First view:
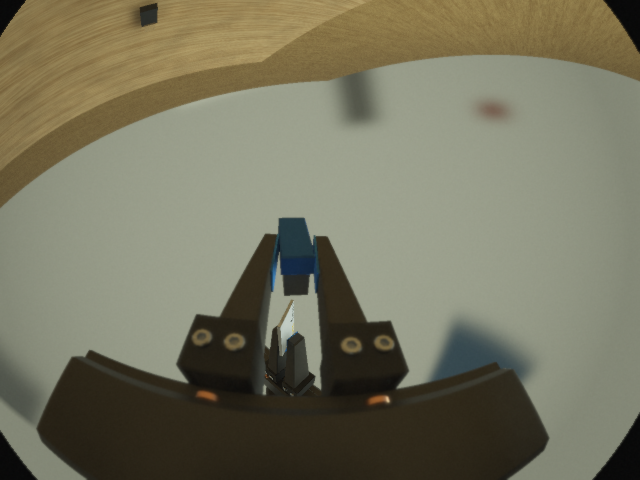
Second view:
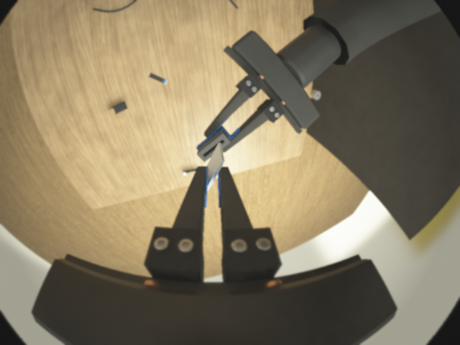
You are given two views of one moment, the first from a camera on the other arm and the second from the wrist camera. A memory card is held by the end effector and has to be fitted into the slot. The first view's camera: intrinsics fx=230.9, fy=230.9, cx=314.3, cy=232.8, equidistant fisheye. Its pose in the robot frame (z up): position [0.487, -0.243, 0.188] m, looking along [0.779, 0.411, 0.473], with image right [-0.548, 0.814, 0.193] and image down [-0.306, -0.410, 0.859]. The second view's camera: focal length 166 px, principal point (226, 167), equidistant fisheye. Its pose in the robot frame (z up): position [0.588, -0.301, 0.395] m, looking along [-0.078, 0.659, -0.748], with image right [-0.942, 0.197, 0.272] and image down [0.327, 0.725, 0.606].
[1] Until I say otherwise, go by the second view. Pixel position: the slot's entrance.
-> (213, 148)
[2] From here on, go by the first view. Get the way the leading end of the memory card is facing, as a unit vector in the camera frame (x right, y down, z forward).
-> [0.06, -0.88, -0.47]
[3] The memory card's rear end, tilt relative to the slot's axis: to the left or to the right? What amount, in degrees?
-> 1° right
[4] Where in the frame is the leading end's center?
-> (286, 312)
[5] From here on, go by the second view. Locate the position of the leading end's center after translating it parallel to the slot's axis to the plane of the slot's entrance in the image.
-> (213, 143)
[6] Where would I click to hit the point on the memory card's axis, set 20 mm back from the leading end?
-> (214, 167)
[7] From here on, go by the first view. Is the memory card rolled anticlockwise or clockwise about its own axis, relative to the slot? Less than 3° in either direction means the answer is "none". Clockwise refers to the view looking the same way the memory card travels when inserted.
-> Anticlockwise
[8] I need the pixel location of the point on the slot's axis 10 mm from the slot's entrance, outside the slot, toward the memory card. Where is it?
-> (292, 286)
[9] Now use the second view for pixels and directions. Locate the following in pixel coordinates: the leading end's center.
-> (213, 155)
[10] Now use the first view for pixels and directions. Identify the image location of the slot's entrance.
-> (292, 273)
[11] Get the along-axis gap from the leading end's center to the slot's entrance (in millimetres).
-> 28
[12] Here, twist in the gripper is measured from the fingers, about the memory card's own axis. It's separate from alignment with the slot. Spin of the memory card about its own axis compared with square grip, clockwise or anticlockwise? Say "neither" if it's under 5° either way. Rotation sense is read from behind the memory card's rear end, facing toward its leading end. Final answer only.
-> Clockwise
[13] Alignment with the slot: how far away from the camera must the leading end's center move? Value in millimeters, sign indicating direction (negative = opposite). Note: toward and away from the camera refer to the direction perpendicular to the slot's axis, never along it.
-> 4
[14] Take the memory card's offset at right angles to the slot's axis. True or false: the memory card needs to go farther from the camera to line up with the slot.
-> True
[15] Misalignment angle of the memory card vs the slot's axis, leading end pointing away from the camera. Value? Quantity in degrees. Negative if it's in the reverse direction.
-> 2
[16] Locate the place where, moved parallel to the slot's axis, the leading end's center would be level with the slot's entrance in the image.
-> (286, 277)
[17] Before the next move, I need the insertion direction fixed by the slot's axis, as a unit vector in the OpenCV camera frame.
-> [0.08, -0.86, -0.50]
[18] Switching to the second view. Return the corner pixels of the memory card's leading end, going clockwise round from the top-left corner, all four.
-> (218, 142), (221, 143), (208, 168), (205, 167)
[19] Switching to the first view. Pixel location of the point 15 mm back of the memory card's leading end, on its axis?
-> (286, 327)
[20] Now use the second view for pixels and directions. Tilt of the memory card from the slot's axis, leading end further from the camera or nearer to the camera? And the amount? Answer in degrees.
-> 1° further
